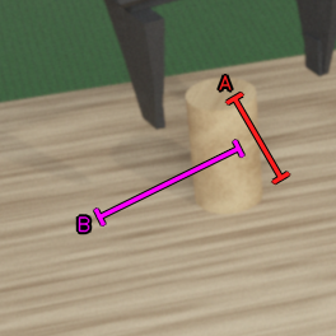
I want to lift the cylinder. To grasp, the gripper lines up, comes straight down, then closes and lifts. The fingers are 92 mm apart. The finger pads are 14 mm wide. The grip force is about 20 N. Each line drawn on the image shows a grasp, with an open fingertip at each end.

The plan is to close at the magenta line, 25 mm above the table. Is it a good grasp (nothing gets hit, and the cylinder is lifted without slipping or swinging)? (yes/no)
no
